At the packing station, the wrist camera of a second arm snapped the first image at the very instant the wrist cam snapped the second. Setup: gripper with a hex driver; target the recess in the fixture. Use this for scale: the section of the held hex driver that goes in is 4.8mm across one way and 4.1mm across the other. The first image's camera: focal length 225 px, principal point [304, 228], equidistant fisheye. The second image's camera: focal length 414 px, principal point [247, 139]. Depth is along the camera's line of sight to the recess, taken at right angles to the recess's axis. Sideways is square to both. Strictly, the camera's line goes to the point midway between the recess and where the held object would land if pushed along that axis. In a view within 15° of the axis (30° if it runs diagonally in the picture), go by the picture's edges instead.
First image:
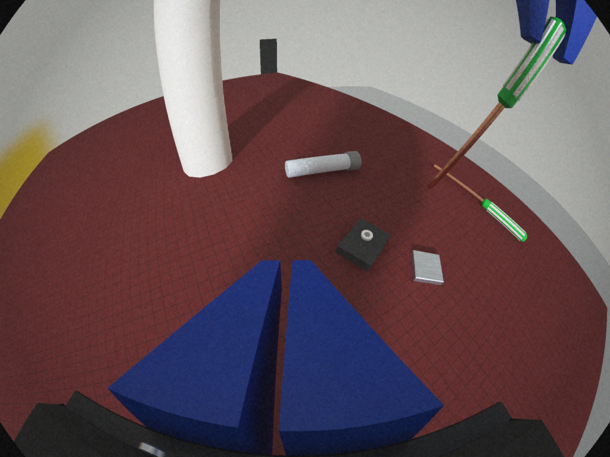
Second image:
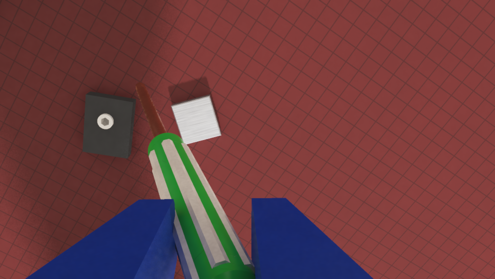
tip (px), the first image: [429, 187]
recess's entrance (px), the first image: [367, 234]
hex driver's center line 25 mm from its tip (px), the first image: [450, 165]
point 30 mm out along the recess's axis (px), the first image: [376, 205]
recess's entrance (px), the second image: [105, 121]
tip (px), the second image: [139, 86]
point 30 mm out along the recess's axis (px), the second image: [88, 137]
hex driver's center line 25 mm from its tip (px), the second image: [145, 99]
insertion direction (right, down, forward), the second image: [-0.03, -0.32, 0.95]
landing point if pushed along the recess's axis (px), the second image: [155, 72]
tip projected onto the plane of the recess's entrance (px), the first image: [411, 224]
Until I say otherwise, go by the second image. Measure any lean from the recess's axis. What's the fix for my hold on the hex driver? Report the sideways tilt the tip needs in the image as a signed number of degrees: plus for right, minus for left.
17.7°
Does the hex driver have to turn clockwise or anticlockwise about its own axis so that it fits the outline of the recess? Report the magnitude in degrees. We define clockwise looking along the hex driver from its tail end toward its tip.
Unclear from this view: somewhere between 28.0° clockwise and 3.0° anticlockwise. I'd look again from closer, or from another side.
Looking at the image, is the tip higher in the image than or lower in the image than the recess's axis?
higher
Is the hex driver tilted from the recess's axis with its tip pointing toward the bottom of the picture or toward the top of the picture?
up
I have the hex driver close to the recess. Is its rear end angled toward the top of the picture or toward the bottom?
Bottom
